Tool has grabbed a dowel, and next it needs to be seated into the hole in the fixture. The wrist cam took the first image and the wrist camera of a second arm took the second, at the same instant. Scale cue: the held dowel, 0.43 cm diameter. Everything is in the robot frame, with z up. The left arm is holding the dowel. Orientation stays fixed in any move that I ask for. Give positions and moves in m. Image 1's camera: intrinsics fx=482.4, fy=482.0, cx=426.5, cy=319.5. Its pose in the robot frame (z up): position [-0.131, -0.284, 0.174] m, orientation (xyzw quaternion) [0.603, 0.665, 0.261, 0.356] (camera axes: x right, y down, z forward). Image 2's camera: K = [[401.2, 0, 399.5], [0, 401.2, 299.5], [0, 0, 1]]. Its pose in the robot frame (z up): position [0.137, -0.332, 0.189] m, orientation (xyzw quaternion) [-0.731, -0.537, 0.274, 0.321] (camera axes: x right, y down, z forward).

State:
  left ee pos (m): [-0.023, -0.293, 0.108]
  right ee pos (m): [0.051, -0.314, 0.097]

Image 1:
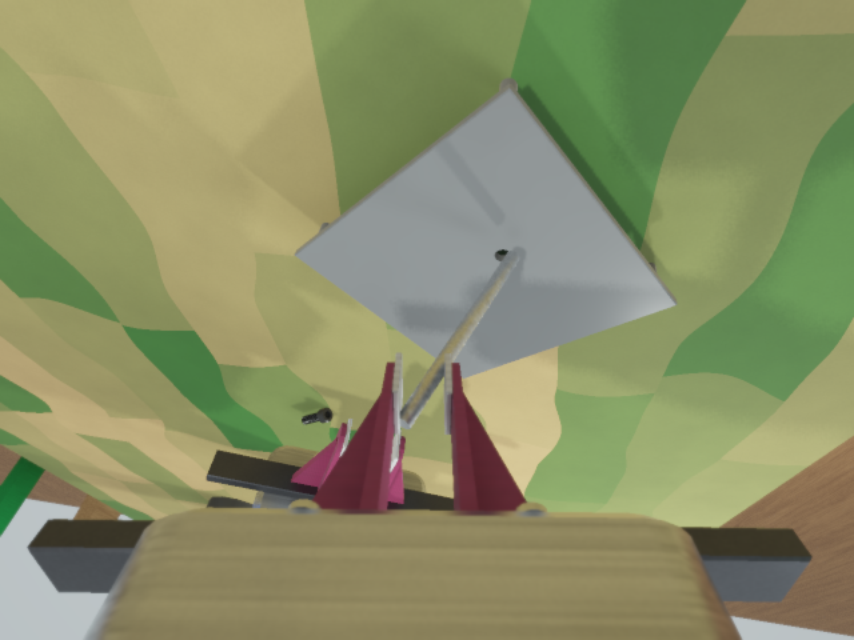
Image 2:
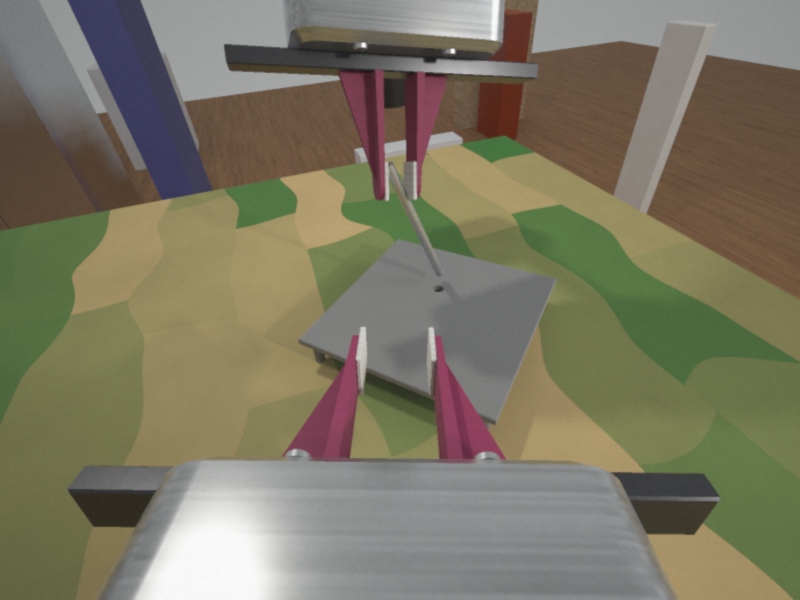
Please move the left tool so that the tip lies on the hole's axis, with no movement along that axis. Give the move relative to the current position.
[0.006, -0.003, 0.000]
